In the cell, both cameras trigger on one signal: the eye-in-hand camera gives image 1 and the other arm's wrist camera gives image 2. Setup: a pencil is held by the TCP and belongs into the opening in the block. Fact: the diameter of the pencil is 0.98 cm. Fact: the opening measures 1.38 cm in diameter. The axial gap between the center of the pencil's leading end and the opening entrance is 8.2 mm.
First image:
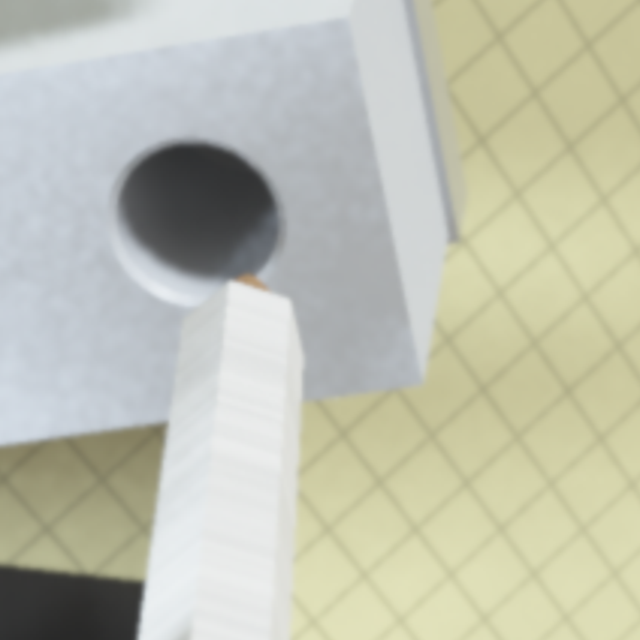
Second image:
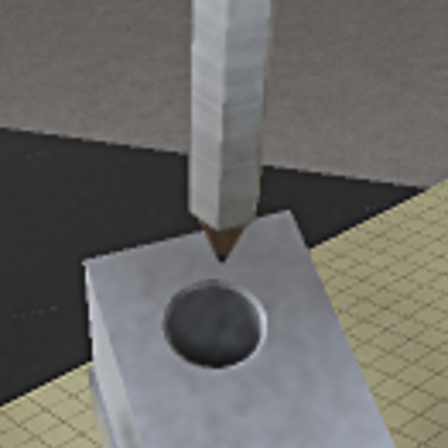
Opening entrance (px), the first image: [196, 223]
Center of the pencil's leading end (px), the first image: [249, 277]
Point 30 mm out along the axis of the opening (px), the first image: [141, 373]
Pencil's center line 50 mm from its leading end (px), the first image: [222, 570]
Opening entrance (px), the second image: [215, 323]
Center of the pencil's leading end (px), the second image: [221, 260]
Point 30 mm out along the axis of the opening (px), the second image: [225, 197]
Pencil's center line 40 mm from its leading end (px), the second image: [233, 38]
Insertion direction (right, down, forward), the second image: [-0.06, 0.54, 0.84]
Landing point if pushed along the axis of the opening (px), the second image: [219, 291]
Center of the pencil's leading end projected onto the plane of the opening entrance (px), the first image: [261, 239]

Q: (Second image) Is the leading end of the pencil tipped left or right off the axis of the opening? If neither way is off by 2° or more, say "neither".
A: neither

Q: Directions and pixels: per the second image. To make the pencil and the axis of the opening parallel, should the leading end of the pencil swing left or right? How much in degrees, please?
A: Left, 1°

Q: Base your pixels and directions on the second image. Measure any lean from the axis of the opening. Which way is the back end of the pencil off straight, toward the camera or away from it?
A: Away from the camera, by 5°.

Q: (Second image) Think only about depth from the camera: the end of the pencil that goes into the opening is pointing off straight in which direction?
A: Toward the camera

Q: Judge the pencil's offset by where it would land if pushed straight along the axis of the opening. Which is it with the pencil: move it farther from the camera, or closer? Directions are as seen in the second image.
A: Move it closer to the camera, 5.6 mm.

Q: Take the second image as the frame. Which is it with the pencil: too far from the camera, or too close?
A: Too far from the camera, 5.6 mm.

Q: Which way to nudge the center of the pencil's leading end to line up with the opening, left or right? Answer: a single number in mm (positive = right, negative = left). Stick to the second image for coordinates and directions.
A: -0.2

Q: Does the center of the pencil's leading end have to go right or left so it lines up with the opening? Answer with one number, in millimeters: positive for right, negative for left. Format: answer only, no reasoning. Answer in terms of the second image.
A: -0.2
